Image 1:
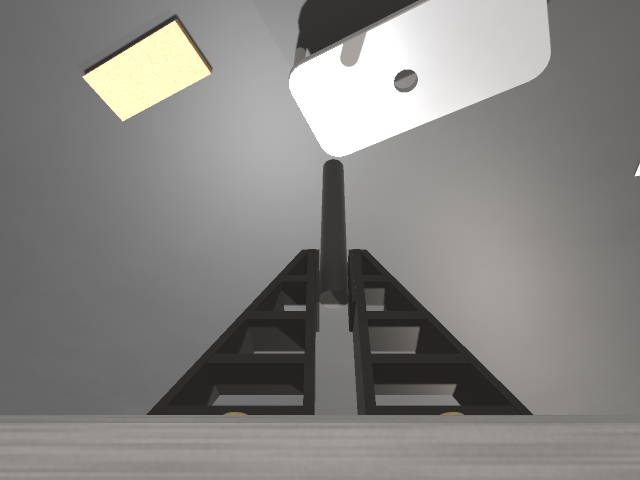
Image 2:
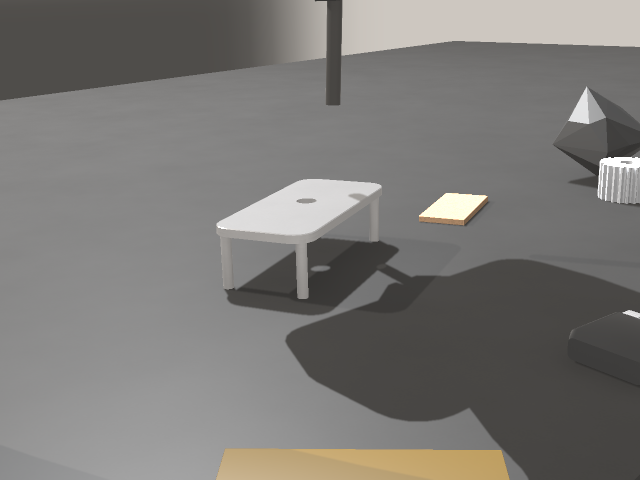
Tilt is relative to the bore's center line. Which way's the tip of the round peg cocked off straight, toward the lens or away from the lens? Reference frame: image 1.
Away
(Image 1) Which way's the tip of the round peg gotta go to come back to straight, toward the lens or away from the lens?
Toward
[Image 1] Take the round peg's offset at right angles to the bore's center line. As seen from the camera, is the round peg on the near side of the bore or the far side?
far
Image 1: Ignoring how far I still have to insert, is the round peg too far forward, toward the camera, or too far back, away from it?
It's too far back.
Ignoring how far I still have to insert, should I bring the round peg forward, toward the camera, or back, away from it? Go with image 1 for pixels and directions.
I should bring it forward.
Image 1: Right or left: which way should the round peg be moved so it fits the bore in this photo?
right
